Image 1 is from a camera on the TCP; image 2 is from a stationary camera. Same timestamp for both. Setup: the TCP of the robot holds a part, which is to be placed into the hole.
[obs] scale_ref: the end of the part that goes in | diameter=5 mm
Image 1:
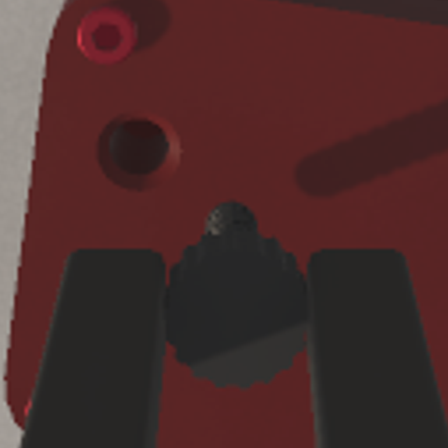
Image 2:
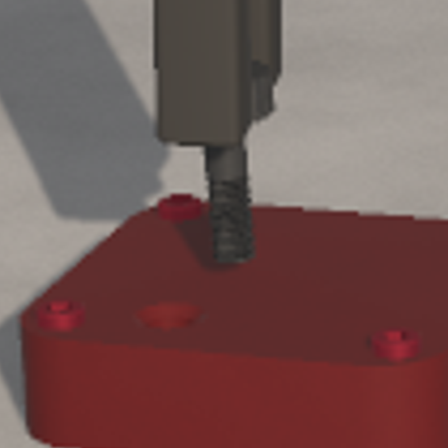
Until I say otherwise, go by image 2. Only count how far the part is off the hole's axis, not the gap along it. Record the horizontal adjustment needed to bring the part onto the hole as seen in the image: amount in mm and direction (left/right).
8 mm left

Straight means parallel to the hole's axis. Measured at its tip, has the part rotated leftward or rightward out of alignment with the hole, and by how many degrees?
Rightward, 2.6°

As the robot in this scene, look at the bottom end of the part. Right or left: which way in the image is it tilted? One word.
right

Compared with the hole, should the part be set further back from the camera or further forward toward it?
Further forward

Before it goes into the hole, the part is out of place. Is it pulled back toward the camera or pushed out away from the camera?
Pushed out
